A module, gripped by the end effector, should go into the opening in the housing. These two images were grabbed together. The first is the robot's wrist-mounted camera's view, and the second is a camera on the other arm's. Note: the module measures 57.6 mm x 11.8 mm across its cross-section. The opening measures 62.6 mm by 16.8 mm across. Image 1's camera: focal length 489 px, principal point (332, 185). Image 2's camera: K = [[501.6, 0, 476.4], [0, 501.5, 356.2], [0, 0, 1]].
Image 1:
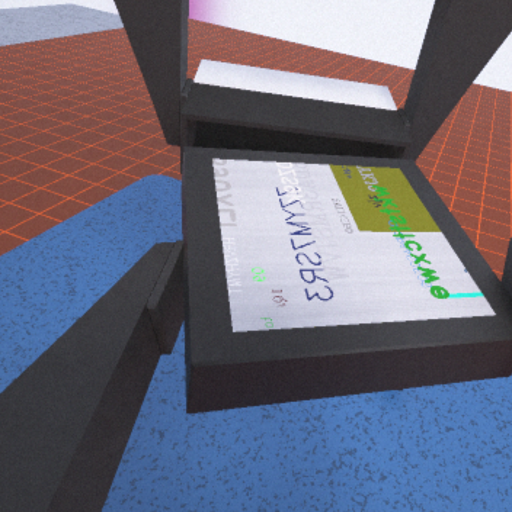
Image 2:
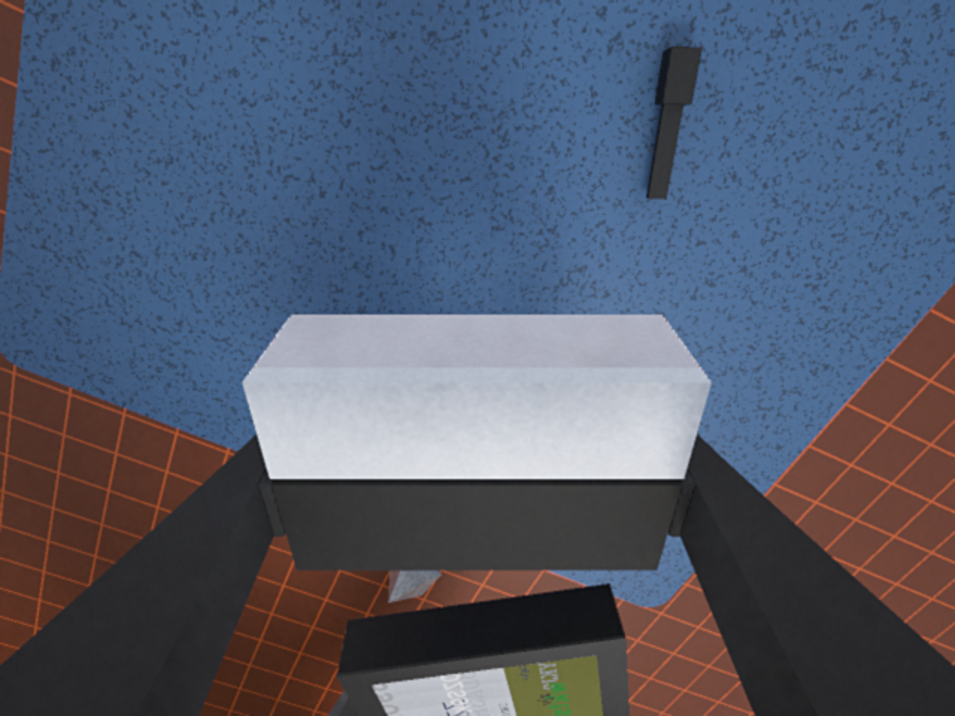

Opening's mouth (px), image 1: (296, 158)
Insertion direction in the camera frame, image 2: [0.00, -0.86, -0.51]
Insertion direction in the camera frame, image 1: [-0.08, -0.57, 0.82]
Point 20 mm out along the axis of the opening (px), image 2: (476, 589)
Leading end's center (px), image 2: (477, 627)
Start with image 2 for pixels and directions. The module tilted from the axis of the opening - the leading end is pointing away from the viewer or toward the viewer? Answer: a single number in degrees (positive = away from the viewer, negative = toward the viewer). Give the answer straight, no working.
0.4
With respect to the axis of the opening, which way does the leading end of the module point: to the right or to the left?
Left
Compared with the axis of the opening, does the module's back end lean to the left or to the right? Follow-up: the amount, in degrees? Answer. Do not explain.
10.1° right
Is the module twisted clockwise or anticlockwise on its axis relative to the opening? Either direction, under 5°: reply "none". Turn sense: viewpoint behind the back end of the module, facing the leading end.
none
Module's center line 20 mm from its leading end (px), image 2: (492, 678)
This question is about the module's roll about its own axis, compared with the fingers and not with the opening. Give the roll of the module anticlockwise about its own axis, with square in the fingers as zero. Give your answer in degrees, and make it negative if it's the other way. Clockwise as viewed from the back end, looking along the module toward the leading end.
-14.6
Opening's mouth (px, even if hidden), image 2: (476, 526)
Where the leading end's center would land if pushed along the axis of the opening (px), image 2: (477, 563)
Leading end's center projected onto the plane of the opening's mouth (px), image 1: (300, 133)
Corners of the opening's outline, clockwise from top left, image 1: (186, 119), (405, 146), (391, 192), (185, 170)
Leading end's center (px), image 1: (303, 173)
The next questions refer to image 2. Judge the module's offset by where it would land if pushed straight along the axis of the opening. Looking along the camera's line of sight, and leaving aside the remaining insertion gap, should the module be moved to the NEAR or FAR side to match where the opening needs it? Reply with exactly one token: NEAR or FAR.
FAR
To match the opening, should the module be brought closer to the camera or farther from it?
Farther
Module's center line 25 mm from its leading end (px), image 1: (327, 238)
